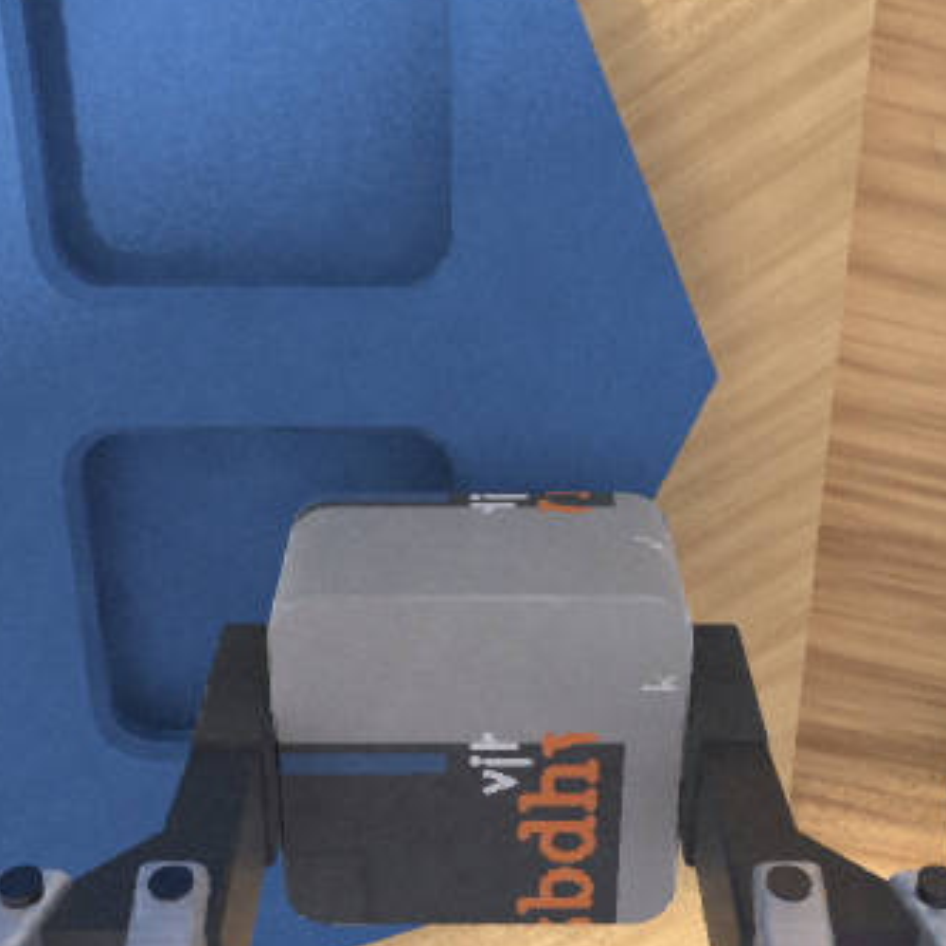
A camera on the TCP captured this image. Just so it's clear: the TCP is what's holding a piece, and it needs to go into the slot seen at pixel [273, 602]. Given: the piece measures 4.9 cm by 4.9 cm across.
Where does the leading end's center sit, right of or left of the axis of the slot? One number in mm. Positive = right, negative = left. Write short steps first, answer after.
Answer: Leading end at (479, 650), slot at (273, 602)
Gap along the axis ≈ 5.3 mm
Pushed straight in, it lands at (479, 628)
Its miss has a component of 207.9 px right
Scale that way ≈ 7.22 px/mm
Offset = 207.9 / 7.22 = 28.8 mm
=> 28.8
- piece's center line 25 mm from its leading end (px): (480, 769)
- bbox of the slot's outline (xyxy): [71, 439, 456, 750]
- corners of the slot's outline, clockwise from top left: (71, 439), (453, 439), (456, 749), (110, 750)
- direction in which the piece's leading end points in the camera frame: [0.00, -0.41, 0.91]
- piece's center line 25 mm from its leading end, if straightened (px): (480, 769)
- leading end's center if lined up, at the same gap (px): (268, 624)
